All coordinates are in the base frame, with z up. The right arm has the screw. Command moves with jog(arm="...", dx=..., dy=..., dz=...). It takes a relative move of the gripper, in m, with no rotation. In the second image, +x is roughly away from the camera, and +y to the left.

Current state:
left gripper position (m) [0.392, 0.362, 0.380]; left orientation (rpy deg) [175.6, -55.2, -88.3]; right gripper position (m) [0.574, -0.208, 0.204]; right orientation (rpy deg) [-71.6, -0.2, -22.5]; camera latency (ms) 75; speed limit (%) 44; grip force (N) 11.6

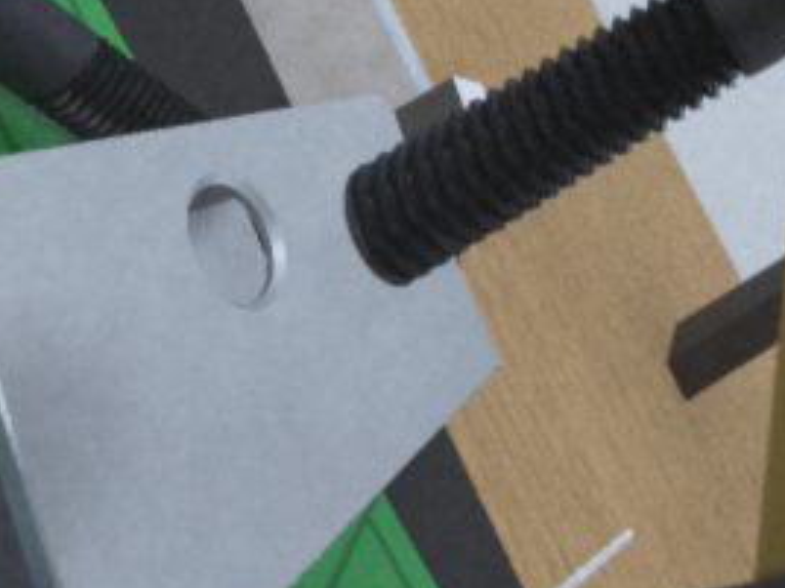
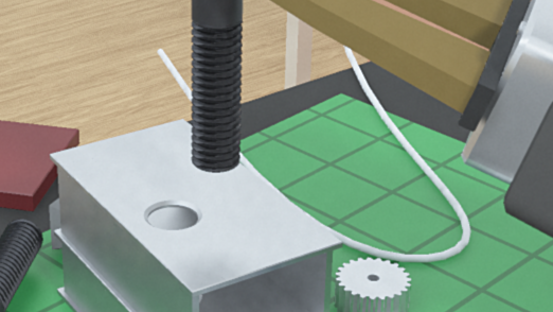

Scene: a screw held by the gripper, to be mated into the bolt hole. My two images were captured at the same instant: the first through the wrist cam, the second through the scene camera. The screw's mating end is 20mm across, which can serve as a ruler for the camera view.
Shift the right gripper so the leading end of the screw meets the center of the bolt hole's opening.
jog(arm="right", dx=0.008, dy=0.017, dz=-0.029)

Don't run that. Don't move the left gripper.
jog(arm="left", dx=0.000, dy=0.000, dz=0.000)
